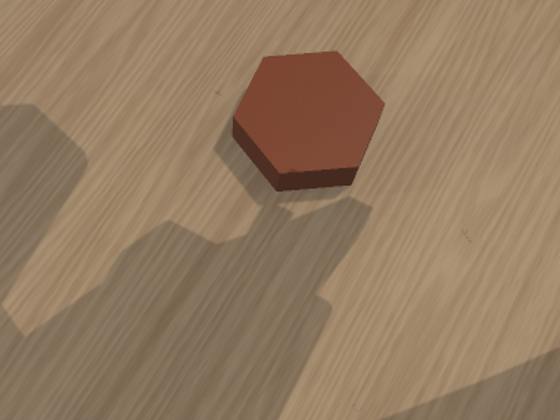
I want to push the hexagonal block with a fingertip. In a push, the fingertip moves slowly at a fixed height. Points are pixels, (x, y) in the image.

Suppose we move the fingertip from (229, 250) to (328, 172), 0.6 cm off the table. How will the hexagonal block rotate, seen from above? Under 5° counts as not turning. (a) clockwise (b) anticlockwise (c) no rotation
b
